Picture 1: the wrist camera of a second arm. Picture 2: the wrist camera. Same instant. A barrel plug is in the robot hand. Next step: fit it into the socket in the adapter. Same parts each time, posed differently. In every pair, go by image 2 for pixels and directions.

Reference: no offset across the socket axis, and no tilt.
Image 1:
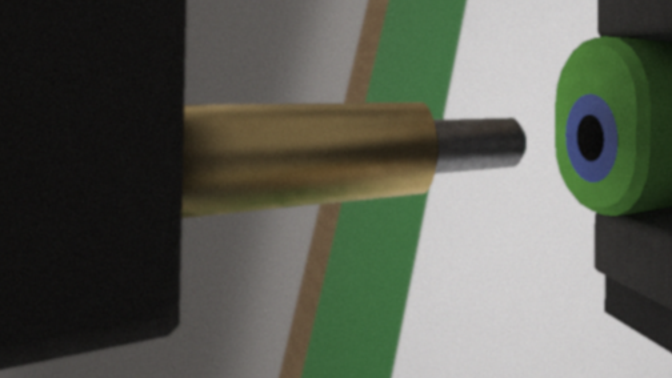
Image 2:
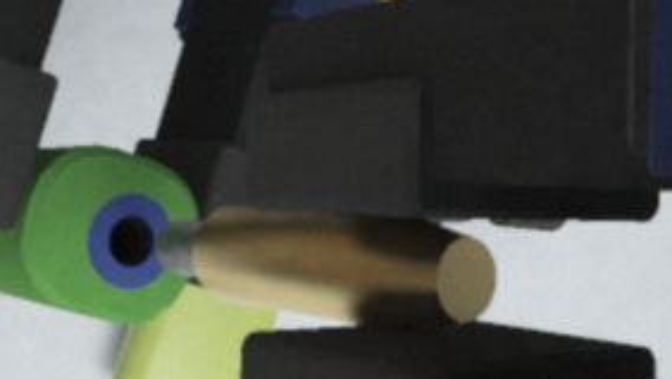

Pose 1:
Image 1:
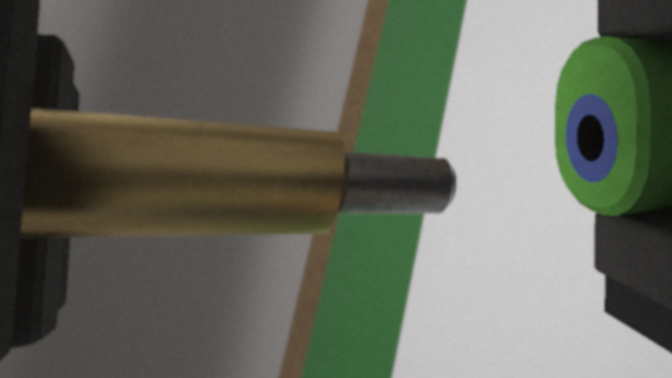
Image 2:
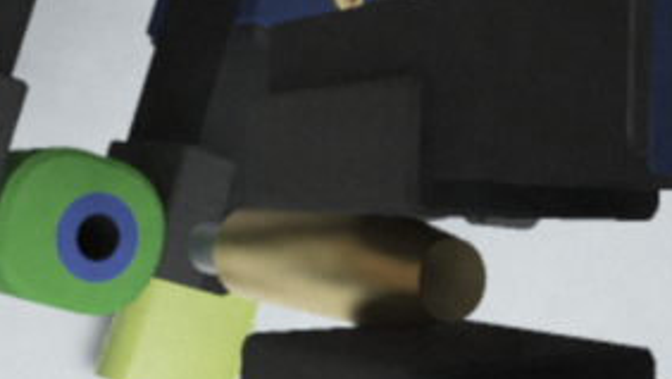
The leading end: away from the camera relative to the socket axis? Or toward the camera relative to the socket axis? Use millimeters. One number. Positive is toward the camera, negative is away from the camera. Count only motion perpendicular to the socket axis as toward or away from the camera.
-4.0

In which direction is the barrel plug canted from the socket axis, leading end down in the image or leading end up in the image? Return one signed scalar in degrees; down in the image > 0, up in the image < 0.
-1
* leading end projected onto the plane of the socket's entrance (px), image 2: [128, 237]
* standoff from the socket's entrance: 18.2 mm
